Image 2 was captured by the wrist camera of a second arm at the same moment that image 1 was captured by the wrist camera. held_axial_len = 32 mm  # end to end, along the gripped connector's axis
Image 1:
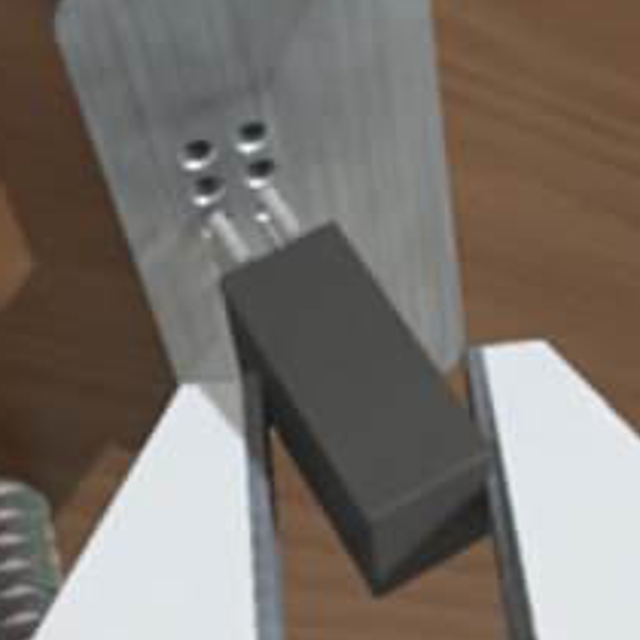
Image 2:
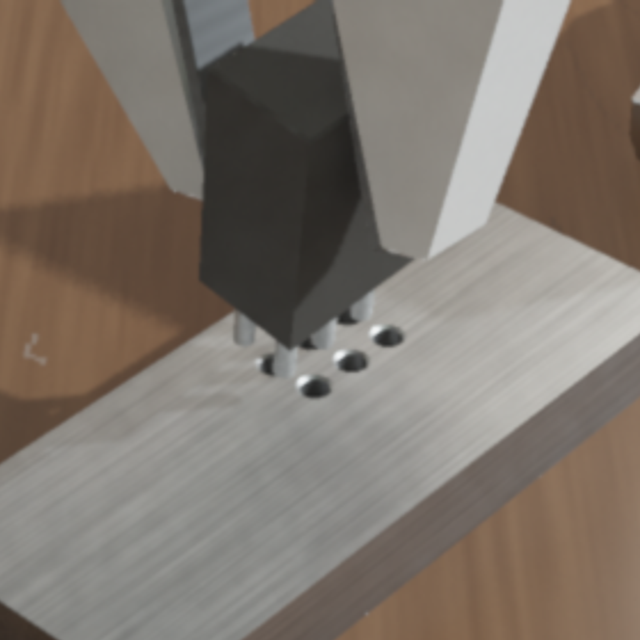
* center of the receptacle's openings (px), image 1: [234, 181]
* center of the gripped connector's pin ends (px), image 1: [246, 238]
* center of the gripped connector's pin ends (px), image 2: [302, 325]
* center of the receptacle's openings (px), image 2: [331, 349]
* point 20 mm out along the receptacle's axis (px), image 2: [329, 166]
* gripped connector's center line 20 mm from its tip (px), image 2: [318, 166]
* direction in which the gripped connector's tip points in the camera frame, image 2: [-0.11, 0.56, 0.82]
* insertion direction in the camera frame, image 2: [-0.02, 0.72, 0.70]
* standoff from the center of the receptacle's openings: 4 mm
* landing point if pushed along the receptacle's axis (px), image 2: [303, 362]
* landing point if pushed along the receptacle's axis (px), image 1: [233, 204]
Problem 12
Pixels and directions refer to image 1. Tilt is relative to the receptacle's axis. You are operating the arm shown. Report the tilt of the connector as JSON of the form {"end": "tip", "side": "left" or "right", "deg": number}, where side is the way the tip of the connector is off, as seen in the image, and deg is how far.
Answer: {"end": "tip", "side": "left", "deg": 10.8}
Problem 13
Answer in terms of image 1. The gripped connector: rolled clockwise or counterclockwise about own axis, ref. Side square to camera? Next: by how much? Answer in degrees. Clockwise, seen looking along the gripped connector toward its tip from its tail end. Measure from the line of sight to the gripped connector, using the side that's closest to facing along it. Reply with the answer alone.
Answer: 12.0 degrees clockwise
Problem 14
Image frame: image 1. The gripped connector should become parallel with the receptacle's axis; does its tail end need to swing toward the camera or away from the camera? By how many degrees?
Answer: 6.0 degrees toward
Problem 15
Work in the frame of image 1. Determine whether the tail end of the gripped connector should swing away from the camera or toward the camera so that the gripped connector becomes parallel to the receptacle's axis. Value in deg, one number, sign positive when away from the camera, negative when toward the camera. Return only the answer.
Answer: -6.0
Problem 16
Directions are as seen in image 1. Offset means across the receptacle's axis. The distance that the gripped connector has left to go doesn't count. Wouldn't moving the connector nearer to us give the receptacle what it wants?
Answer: Yes
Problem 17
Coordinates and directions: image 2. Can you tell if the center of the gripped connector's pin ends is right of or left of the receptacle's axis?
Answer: left
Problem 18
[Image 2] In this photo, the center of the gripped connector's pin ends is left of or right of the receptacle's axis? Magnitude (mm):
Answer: 3 mm left
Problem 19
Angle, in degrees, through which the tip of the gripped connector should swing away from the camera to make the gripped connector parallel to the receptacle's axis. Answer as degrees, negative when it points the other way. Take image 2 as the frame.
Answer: -11.5
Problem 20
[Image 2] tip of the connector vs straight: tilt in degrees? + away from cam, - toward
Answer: +11.5°
